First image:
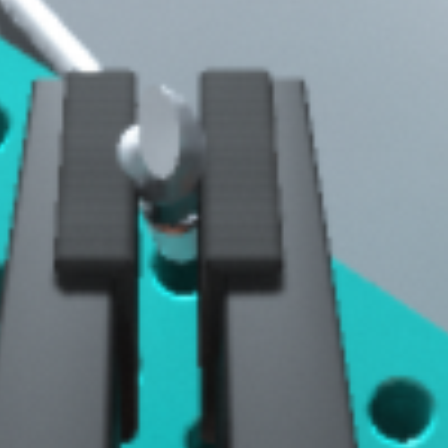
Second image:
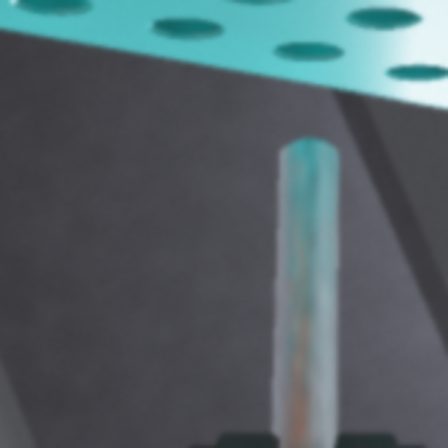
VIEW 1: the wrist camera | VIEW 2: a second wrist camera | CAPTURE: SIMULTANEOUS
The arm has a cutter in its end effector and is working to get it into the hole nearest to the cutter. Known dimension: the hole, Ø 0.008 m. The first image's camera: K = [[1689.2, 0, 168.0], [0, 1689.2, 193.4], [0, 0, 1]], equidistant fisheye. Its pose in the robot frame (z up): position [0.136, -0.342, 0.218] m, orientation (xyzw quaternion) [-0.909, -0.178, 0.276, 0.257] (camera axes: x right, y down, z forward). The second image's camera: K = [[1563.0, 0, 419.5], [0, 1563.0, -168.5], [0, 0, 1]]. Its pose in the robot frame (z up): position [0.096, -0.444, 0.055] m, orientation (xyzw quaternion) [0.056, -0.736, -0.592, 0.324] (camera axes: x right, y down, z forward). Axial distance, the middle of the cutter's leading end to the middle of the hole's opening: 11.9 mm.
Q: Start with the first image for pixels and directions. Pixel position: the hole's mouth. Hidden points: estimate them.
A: (184,265)

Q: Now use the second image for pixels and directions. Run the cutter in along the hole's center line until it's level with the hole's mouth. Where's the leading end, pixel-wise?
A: (312,53)

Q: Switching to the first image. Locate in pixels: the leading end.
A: (181,233)

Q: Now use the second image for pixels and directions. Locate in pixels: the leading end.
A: (309,149)

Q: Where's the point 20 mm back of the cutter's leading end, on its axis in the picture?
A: (306,312)

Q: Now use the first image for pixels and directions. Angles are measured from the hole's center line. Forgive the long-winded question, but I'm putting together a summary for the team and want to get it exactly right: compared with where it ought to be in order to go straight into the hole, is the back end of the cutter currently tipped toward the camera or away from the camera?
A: Toward

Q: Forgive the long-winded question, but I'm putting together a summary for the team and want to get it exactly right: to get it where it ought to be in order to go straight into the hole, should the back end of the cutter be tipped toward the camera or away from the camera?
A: Away

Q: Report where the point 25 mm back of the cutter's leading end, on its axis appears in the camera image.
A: (176,212)

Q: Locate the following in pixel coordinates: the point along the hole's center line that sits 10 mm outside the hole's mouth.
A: (185,241)

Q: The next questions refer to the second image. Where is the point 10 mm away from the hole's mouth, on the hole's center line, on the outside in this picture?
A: (305,132)

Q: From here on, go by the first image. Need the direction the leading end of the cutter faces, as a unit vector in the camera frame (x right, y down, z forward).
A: [0.03, 0.11, 0.99]

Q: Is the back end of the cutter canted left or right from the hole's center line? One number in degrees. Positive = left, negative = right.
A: 1

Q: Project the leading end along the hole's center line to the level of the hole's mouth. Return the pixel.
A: (180,262)

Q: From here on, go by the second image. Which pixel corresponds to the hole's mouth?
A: (308,52)

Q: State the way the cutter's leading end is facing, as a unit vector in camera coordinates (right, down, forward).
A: [-0.03, -0.79, 0.61]
